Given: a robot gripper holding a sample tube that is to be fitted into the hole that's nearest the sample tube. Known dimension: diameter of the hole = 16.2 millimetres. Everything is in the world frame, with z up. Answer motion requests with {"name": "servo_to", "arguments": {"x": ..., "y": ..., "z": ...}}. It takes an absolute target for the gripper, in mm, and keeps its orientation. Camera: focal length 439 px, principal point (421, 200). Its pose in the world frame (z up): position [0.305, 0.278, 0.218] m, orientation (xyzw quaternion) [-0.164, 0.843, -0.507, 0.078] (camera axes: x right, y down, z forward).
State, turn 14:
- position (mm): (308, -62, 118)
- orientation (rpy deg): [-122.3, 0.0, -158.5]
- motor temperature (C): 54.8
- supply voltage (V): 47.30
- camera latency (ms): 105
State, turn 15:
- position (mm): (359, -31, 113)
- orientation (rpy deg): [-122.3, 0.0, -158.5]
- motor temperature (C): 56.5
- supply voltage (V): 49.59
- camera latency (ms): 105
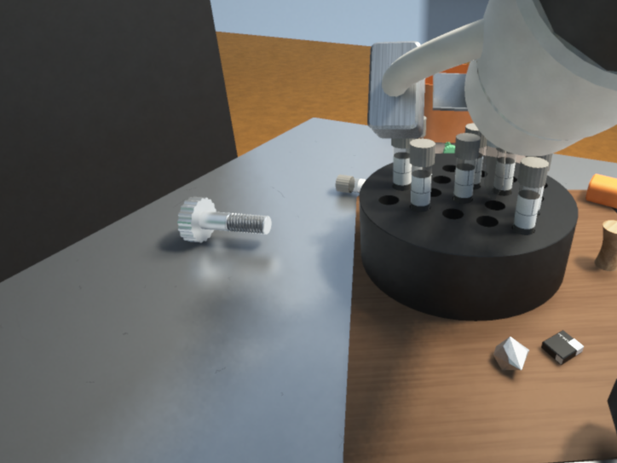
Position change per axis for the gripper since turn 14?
(51, 31, -5)
